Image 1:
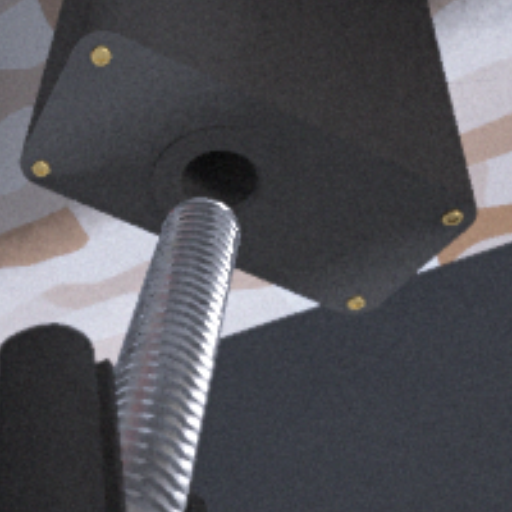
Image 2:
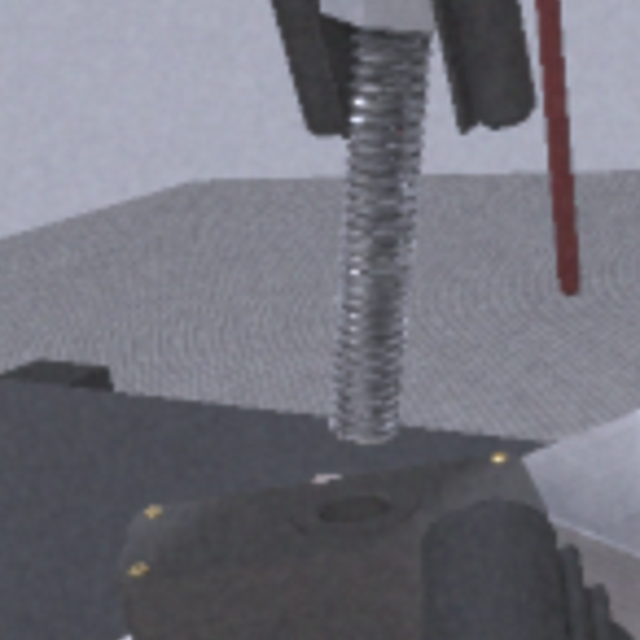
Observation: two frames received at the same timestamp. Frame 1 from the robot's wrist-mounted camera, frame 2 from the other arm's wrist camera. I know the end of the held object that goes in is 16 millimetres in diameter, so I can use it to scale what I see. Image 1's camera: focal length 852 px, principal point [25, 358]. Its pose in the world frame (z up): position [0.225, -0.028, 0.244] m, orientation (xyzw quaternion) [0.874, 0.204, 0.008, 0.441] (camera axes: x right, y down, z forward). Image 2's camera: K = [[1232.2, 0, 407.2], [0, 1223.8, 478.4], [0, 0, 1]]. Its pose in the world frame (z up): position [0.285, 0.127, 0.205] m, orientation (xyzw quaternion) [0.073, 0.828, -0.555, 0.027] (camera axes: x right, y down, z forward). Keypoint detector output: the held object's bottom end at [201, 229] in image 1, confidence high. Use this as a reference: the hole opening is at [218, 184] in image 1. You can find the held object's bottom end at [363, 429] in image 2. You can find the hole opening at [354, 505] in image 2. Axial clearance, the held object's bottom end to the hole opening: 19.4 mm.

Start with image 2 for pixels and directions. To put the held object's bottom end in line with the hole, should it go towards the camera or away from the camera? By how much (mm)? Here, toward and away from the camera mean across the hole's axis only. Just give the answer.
Away, 2.0 mm
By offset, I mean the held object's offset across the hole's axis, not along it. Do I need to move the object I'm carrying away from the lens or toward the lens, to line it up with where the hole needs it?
I need to move it away from the lens.
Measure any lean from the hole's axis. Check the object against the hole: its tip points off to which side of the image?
Left
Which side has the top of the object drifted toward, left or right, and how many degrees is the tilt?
Right, 11°
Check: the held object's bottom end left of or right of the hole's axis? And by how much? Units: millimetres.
Right, 4.6 mm
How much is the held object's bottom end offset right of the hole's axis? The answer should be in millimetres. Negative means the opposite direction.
4.6
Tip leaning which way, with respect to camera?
Away from the camera.
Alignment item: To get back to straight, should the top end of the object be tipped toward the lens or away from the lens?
The top end should be tipped 9° away from the lens.
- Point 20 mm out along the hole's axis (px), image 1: [215, 246]
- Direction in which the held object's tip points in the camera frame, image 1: [0.29, -0.60, 0.75]
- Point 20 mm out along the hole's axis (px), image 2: [342, 426]
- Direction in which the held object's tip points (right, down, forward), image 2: [-0.09, 0.86, 0.50]
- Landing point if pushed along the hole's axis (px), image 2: [374, 506]
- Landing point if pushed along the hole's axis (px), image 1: [205, 170]
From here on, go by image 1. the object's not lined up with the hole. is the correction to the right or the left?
to the right
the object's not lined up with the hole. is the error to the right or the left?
to the left
